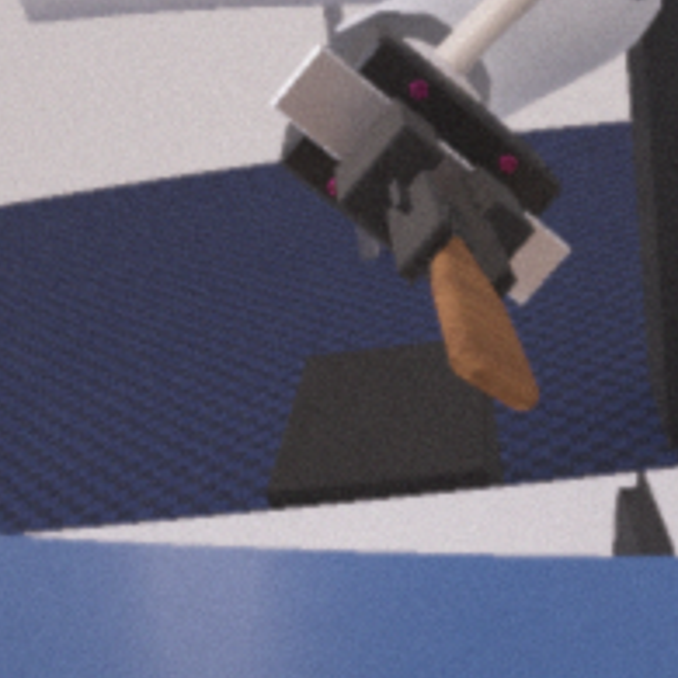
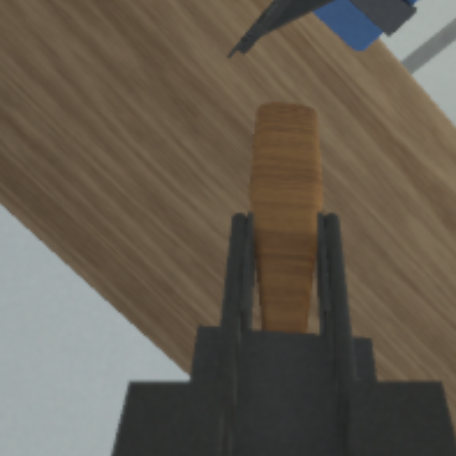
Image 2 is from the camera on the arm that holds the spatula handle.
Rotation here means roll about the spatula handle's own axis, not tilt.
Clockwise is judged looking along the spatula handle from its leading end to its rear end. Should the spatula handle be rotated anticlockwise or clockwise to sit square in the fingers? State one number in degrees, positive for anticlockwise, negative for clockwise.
-5.1
